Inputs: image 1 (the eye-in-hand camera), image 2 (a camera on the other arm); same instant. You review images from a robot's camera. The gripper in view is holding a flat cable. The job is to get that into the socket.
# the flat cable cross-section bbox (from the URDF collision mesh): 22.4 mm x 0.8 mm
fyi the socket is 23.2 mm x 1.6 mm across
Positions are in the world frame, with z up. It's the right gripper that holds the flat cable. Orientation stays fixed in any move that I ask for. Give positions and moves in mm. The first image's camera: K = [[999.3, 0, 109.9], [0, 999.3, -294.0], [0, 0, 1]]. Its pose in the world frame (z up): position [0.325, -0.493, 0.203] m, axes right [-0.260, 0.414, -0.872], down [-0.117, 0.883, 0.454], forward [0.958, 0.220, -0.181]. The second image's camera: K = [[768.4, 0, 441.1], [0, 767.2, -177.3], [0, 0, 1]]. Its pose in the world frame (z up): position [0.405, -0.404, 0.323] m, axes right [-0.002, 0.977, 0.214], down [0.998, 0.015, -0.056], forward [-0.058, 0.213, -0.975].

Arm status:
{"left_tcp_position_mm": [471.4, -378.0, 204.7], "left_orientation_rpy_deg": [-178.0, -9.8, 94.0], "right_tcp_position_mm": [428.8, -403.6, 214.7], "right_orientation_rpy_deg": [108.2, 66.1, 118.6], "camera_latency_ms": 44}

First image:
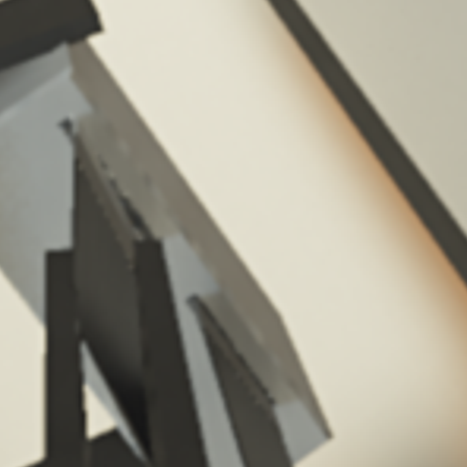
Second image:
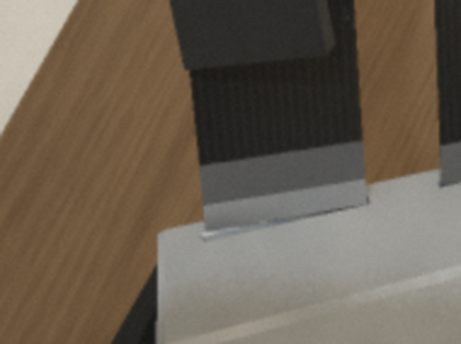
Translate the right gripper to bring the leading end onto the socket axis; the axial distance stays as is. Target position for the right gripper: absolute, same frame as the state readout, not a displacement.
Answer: [428.8, -403.6, 214.6]
